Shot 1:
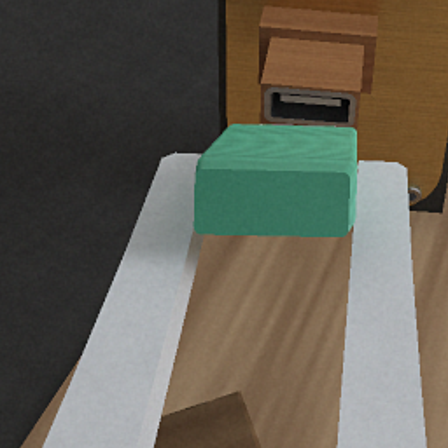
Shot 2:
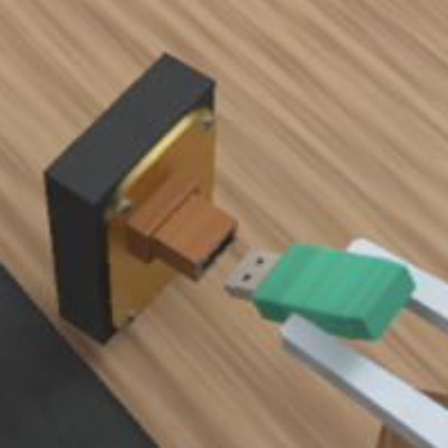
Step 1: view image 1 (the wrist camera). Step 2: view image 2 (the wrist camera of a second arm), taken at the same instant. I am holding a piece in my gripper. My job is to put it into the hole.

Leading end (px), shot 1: [297, 139]
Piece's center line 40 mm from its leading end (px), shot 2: [374, 299]

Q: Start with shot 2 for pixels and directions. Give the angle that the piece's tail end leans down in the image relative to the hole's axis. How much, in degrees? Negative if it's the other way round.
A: -15.2

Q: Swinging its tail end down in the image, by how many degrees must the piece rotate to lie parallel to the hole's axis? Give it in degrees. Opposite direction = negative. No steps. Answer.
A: +15.2
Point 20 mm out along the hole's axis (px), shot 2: [286, 295]

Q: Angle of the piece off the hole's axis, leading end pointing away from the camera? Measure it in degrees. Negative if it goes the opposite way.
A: +28.0

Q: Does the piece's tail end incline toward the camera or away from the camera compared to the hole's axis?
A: Toward
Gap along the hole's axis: 7.5 mm
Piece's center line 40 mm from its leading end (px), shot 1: [275, 194]
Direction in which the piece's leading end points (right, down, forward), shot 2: [-0.64, -0.16, 0.76]
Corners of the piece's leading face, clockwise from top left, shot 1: [258, 123], [336, 126], [335, 154], [257, 152]

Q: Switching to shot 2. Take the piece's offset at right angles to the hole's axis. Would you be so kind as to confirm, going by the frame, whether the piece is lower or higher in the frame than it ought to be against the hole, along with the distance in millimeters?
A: Lower, 1.3 mm

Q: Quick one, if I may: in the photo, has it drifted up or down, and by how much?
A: Down, 1.3 mm
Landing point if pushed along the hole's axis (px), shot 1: [301, 108]
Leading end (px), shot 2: [239, 272]
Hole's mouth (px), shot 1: [309, 107]
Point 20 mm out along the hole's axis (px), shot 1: [297, 194]
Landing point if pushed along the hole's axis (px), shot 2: [213, 256]
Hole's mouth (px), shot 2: [217, 251]
